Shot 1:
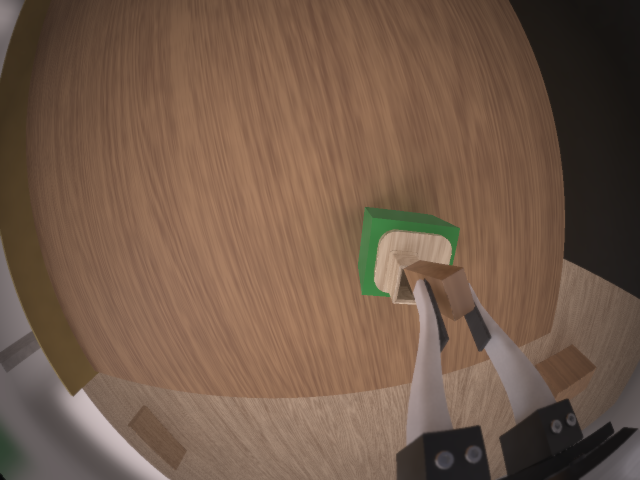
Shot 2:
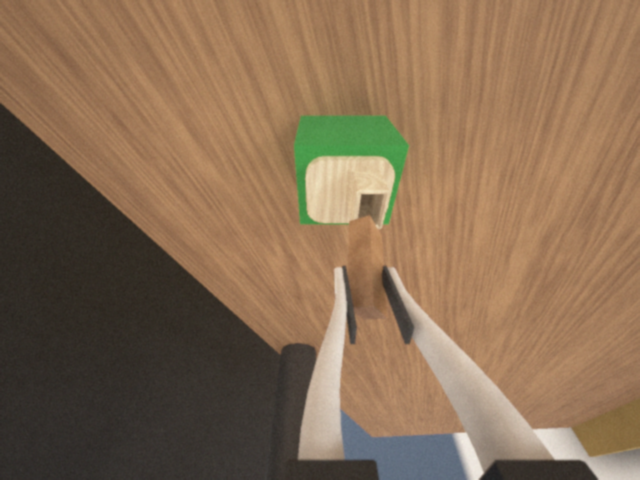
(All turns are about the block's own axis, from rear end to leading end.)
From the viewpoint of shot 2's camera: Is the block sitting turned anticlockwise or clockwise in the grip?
Anticlockwise
